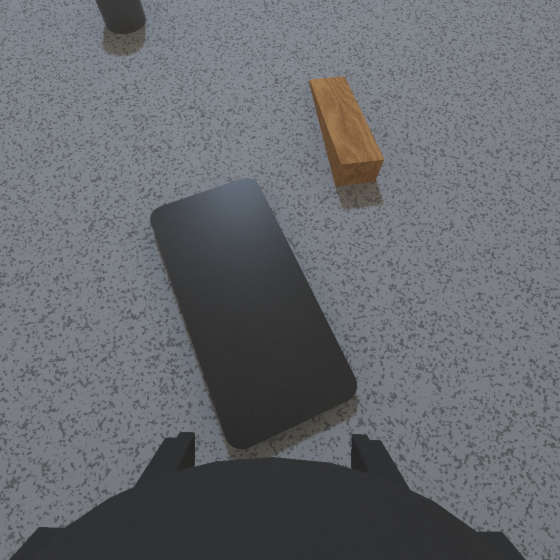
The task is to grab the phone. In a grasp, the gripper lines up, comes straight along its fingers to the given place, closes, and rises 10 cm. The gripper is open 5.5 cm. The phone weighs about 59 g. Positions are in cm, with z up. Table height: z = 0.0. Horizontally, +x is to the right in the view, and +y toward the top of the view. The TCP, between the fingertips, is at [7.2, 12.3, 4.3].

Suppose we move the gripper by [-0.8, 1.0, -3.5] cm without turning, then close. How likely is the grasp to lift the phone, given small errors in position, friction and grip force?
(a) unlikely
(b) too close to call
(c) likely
a
